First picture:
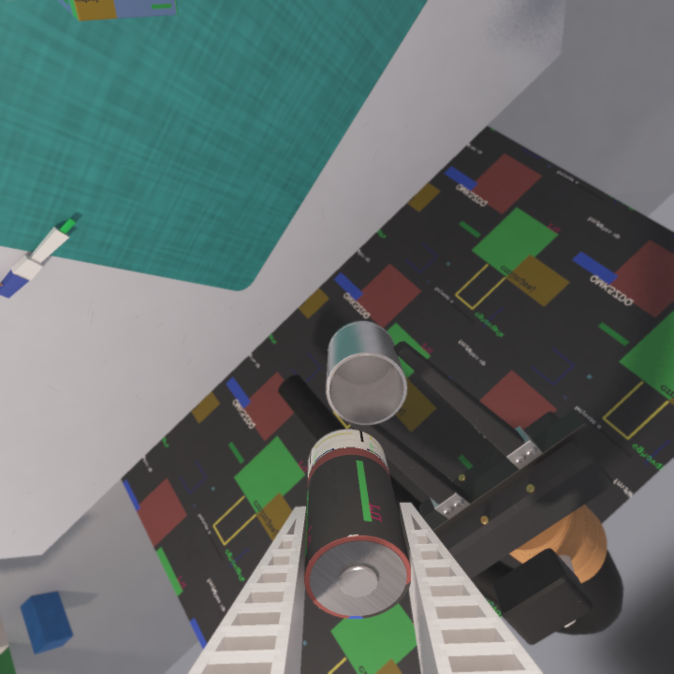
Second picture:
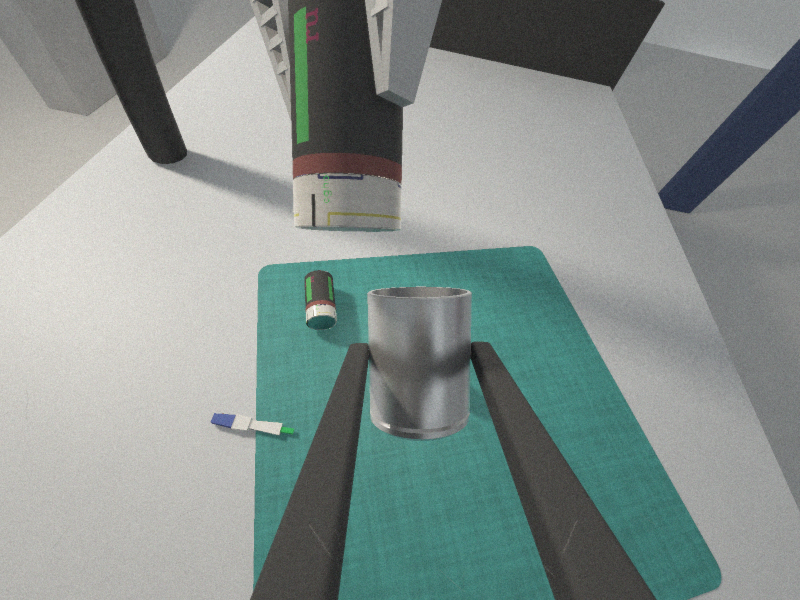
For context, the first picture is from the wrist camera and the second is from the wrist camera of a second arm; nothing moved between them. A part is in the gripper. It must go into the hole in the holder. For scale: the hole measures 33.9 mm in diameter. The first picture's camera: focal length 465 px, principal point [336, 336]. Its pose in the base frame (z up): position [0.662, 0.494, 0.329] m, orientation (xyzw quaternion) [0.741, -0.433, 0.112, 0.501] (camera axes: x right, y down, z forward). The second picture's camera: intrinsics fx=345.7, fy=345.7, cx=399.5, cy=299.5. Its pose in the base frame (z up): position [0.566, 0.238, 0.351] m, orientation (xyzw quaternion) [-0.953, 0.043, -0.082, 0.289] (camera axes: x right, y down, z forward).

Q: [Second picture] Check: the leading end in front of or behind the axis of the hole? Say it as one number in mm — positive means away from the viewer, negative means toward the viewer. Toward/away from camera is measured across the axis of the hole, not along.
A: -10.6
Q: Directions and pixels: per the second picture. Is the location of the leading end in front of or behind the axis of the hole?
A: In front
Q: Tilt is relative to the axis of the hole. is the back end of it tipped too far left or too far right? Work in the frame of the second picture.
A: right
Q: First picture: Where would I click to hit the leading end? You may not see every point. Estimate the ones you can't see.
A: [347, 462]
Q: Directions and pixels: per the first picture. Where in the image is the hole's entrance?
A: [366, 390]
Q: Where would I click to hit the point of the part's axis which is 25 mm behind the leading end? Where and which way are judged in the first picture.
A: [350, 501]
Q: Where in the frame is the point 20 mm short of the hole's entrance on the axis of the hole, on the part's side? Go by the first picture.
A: [369, 411]
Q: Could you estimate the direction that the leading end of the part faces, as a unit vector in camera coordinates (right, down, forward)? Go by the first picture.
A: [-0.04, -0.33, 0.94]
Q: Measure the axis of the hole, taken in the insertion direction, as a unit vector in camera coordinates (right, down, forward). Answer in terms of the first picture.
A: [0.00, -0.33, 0.94]
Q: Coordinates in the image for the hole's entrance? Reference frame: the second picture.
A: [419, 291]
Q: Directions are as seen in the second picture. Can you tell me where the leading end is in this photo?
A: [348, 229]
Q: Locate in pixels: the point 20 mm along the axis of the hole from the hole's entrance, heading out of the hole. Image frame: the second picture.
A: [419, 234]
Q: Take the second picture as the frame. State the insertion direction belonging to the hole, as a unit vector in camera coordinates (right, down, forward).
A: [0.01, 0.99, 0.13]
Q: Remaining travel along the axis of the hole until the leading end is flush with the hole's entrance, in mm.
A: 21.1 mm
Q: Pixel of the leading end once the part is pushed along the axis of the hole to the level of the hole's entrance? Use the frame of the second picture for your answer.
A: [350, 295]
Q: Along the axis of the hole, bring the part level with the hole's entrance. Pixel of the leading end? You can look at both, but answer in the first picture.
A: [346, 436]
